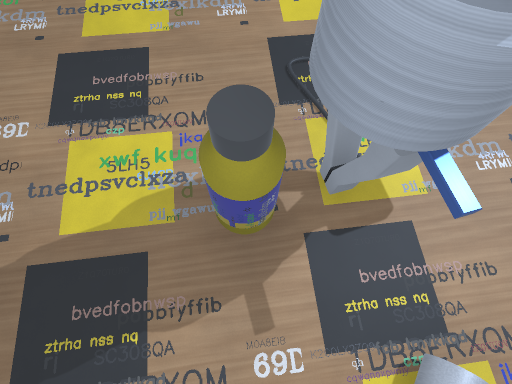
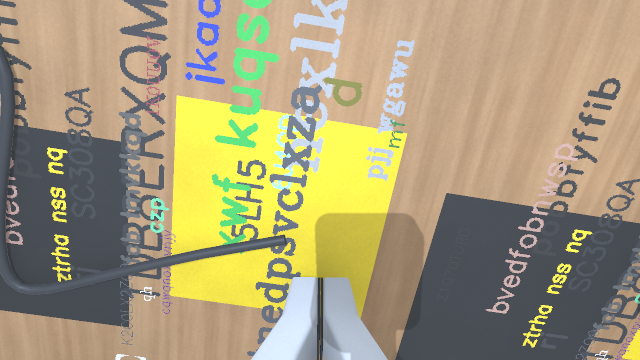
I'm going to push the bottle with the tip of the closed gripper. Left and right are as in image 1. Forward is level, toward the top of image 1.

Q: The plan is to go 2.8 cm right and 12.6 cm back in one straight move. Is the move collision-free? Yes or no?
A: No
